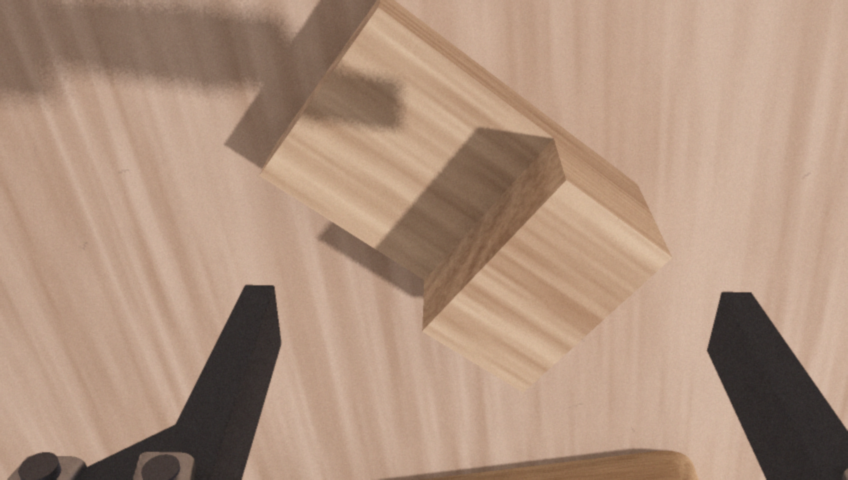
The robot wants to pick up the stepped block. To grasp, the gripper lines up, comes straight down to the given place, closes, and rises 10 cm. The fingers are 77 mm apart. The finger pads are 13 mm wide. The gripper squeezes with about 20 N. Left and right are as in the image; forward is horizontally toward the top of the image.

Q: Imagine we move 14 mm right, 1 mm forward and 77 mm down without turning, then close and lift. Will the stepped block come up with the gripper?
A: No.

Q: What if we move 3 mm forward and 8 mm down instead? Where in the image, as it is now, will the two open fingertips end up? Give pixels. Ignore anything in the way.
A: [284, 279] and [703, 285]
